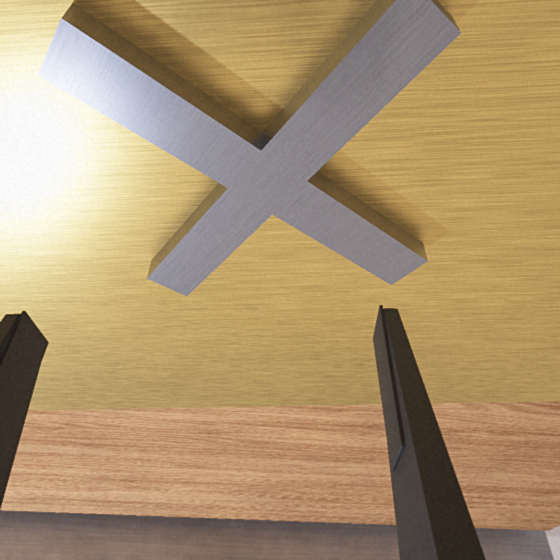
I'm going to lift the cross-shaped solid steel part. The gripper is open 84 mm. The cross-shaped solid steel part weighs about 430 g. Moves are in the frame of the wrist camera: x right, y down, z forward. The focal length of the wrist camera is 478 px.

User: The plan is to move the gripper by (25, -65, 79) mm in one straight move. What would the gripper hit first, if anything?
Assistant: The table

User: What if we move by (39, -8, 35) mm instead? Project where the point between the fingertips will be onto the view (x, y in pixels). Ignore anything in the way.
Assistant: (345, 287)

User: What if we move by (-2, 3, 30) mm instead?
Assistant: (214, 325)

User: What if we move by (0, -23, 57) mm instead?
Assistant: (229, 246)

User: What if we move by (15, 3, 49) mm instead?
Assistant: (268, 320)
